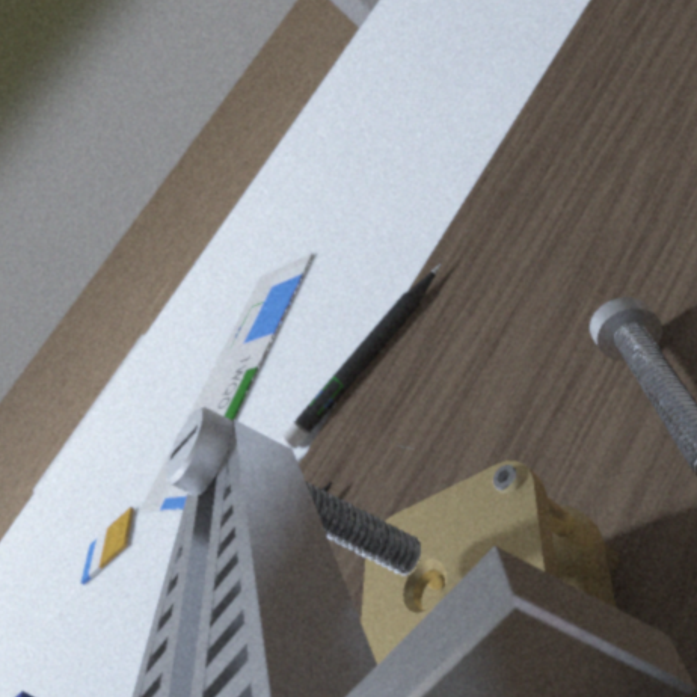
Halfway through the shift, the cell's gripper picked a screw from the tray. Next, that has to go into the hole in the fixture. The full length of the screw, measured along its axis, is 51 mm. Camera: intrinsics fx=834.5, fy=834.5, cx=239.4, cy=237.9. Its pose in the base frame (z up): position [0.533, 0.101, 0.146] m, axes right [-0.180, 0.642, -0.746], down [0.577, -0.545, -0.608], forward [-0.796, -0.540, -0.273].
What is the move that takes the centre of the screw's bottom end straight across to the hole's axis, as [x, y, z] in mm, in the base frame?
[1.1, -3.1, 0.0]

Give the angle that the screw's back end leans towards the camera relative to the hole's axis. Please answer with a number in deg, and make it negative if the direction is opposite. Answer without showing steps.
-6

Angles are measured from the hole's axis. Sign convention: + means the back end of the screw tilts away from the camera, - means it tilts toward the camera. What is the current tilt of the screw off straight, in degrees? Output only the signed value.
+6

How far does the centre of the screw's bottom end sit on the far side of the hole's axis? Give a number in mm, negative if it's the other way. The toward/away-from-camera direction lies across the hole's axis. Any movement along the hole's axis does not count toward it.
-1.5

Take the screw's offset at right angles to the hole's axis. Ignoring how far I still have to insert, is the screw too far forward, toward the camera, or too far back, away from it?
It's too far forward.

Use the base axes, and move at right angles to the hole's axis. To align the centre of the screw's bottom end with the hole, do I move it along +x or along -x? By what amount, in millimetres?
1.1 mm +x

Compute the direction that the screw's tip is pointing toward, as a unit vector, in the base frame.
[-0.03, 0.18, -0.98]

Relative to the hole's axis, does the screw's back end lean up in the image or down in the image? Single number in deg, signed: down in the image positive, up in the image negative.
+8

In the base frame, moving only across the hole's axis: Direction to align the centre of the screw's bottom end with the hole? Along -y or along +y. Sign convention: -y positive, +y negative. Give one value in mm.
+3.1

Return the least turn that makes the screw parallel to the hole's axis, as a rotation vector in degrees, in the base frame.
[-10, -2, 0]
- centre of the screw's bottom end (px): (410, 556)
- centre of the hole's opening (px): (424, 585)
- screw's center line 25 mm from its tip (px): (303, 503)
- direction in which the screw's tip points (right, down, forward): [0.85, 0.48, 0.20]
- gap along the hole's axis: 7.3 mm
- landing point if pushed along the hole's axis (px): (436, 575)
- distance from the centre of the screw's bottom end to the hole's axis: 3.3 mm
